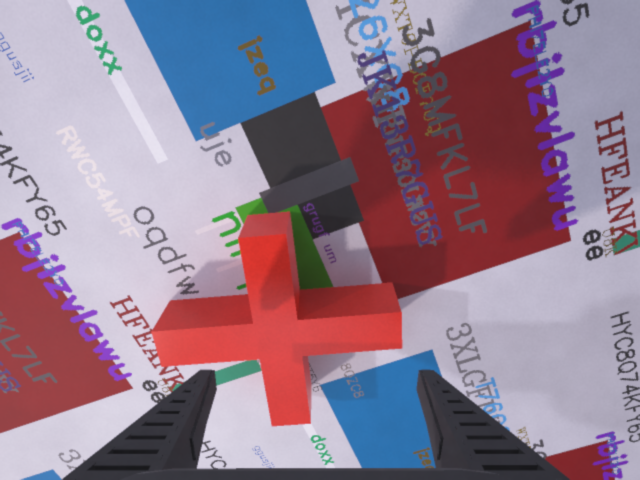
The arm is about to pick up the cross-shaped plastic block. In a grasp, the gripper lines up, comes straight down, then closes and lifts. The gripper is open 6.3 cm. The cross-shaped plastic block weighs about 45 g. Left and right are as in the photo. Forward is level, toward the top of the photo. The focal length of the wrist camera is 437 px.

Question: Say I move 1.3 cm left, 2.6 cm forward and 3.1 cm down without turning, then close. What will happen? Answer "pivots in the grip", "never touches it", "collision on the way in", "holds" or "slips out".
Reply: holds

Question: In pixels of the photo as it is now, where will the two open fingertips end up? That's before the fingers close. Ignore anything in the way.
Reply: (191, 260) and (369, 261)

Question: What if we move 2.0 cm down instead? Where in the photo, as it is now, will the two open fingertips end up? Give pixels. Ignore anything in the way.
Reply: (227, 340) and (405, 341)

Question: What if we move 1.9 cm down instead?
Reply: (227, 342) and (406, 342)

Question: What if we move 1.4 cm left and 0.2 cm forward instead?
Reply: (169, 373) and (371, 374)

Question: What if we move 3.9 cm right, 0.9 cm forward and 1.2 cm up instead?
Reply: (343, 381) and (567, 382)
